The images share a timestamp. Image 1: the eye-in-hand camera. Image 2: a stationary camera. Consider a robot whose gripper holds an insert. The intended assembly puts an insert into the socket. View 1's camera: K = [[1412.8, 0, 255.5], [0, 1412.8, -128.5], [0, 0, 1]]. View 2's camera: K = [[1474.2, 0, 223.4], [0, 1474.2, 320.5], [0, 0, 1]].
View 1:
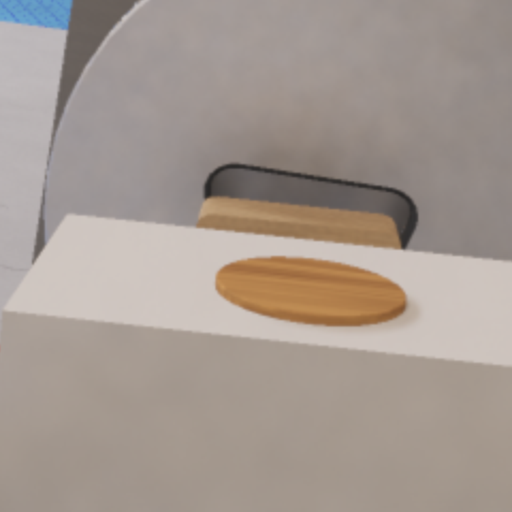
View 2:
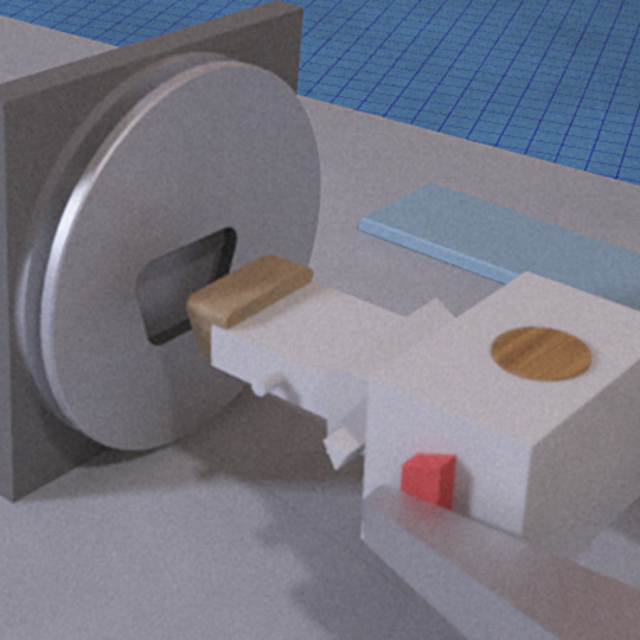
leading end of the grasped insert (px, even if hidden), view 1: x=293, y=261
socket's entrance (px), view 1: x=304, y=245
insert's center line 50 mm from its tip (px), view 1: x=291, y=435
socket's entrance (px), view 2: x=187, y=289
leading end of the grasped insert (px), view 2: x=229, y=307
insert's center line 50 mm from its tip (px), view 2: x=478, y=415
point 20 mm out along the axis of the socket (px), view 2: x=276, y=329
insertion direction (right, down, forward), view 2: [-0.76, -0.35, 0.55]
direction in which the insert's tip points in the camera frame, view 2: [-0.75, -0.33, 0.58]
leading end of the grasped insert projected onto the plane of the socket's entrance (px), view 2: x=181, y=285
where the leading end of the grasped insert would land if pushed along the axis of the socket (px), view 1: x=292, y=233

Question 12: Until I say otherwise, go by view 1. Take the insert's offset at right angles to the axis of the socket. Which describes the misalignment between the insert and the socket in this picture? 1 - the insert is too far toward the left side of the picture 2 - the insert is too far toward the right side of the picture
1

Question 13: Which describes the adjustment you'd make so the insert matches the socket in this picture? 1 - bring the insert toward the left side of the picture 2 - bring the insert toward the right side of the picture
2

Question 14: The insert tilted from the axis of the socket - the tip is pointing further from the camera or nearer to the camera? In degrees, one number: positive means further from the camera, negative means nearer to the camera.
2

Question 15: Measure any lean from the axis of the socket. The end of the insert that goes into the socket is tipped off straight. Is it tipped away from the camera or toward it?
away

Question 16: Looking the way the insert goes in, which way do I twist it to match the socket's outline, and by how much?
Clockwise, 3°

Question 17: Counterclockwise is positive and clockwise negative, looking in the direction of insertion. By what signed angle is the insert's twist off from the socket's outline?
+3°

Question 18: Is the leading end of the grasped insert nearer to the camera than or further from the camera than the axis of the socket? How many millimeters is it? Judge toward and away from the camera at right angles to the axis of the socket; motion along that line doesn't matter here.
nearer, 1.6 mm

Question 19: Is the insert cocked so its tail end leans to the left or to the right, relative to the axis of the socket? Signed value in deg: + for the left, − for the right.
1
